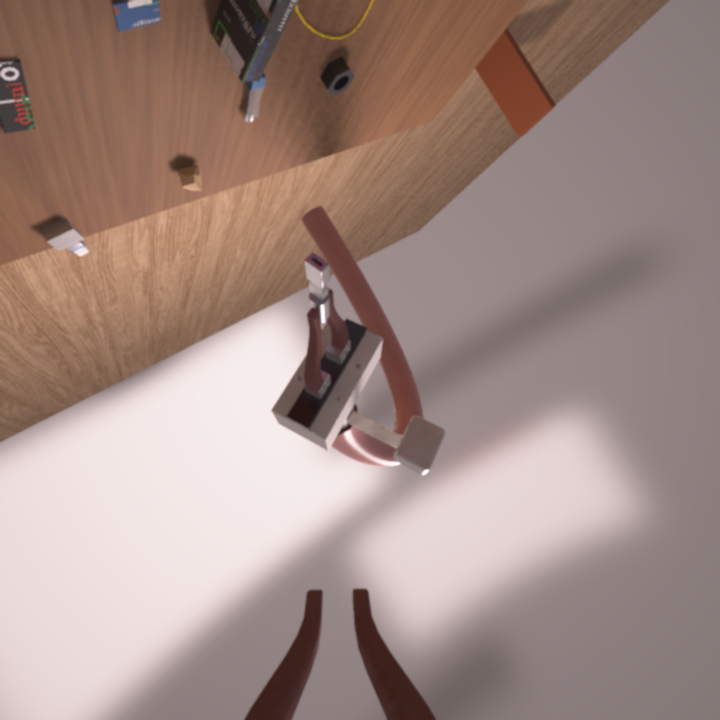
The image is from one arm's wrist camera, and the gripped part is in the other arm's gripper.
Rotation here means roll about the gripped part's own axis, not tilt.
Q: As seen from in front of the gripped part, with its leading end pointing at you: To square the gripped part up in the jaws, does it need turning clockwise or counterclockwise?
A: Counterclockwise
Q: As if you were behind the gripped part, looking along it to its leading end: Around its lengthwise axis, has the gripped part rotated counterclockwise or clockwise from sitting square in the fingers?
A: Counterclockwise
